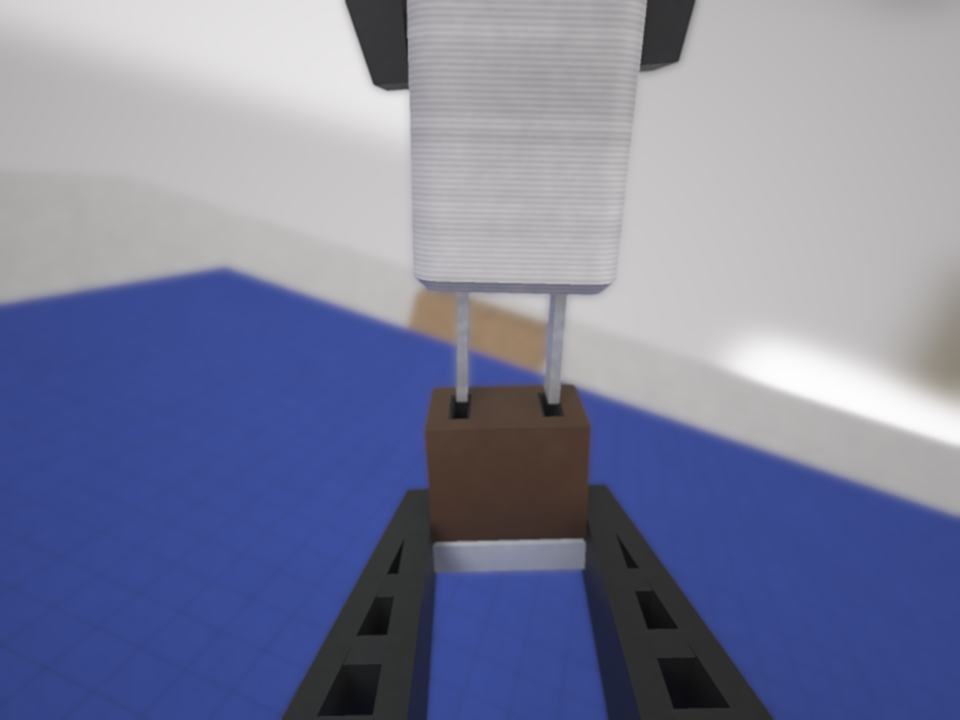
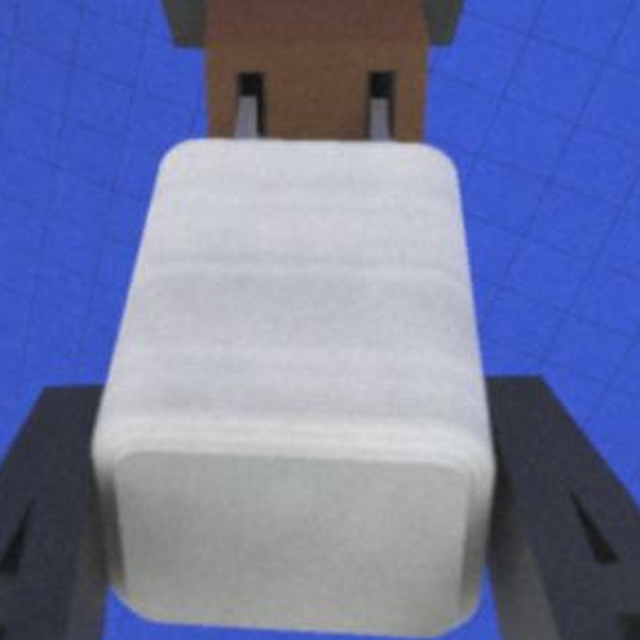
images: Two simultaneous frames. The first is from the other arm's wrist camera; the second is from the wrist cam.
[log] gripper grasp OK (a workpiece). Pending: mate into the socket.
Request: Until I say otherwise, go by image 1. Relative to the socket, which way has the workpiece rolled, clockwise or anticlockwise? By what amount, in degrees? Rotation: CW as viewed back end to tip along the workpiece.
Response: 0.0 deg
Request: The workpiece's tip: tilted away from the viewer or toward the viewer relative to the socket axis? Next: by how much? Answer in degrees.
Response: 1.1 deg toward
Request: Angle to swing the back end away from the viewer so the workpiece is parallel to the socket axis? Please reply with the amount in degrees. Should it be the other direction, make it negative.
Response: -1.1
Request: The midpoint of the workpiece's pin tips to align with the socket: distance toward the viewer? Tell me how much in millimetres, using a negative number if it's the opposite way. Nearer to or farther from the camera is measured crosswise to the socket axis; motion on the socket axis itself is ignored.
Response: +2
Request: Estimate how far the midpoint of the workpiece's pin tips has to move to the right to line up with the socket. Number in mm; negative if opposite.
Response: 0
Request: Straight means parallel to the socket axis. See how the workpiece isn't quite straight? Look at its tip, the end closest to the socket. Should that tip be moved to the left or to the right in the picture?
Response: Right
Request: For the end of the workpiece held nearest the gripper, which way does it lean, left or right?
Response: right
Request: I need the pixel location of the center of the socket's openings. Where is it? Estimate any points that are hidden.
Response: (505, 405)
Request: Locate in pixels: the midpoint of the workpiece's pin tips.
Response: (506, 395)
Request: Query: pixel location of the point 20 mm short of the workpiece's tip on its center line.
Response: (512, 255)
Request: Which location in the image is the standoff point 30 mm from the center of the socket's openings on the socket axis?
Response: (501, 183)
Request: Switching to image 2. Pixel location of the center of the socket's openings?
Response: (315, 105)
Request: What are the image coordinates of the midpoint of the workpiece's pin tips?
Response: (313, 123)
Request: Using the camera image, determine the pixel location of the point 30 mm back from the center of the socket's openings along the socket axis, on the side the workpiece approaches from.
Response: (325, 297)
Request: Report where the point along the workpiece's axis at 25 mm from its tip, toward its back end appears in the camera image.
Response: (304, 284)
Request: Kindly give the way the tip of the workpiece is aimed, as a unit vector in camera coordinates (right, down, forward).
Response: [0.09, -0.50, 0.86]
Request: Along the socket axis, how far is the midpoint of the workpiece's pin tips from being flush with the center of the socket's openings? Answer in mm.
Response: 1 mm
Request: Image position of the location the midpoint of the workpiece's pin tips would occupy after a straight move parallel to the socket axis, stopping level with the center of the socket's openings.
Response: (312, 120)
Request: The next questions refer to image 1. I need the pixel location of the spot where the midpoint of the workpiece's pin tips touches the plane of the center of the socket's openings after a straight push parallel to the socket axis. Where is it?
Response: (506, 400)
